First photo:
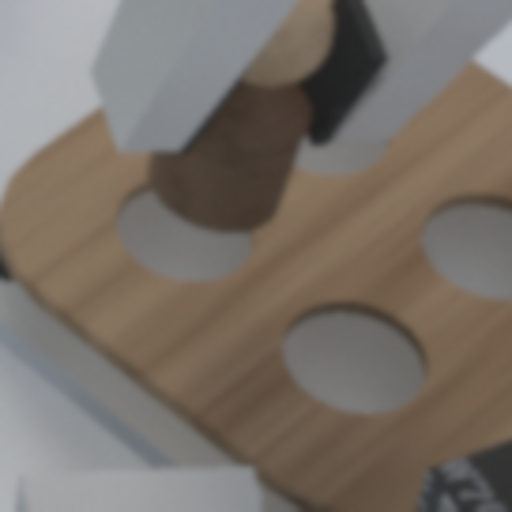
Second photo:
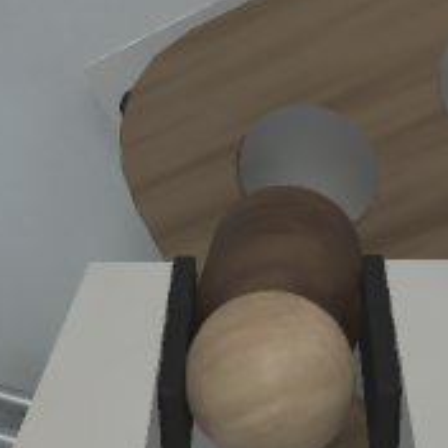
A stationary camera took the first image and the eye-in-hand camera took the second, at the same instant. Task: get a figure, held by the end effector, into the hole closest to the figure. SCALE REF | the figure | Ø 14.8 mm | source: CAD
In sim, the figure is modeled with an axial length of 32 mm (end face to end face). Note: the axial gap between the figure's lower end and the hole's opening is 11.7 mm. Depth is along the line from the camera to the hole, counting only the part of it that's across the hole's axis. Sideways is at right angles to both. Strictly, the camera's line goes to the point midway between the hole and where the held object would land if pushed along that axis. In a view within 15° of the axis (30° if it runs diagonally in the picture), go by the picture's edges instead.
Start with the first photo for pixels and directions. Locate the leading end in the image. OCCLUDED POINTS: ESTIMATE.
[212, 187]
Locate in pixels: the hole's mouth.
[185, 228]
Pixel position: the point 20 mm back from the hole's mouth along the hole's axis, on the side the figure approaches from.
[205, 108]
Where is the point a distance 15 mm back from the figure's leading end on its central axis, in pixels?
[245, 90]
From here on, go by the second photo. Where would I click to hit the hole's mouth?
[306, 174]
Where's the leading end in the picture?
[286, 254]
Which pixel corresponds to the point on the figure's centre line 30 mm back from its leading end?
[266, 409]
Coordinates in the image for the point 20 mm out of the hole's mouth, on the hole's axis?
[268, 246]
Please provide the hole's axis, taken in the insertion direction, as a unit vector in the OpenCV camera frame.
[0.18, -0.27, 0.95]
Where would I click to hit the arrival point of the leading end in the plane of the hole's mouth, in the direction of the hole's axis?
[306, 212]
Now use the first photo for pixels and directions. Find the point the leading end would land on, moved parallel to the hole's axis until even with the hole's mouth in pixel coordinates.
[200, 256]
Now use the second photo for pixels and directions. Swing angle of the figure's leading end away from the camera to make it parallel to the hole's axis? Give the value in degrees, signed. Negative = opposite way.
-4.4
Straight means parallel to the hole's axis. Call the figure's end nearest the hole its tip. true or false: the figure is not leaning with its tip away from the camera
false
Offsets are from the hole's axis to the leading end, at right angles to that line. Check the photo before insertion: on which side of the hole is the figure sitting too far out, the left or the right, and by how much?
The right, 1.8 mm
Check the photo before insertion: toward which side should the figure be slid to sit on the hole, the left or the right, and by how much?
The left, 1.8 mm
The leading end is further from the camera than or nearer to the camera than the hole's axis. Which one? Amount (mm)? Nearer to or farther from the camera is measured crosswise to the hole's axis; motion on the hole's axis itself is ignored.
Further, 3.9 mm
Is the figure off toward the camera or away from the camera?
away from the camera
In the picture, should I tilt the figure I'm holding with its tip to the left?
No
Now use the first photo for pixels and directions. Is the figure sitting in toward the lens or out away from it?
in
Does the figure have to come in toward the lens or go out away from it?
out
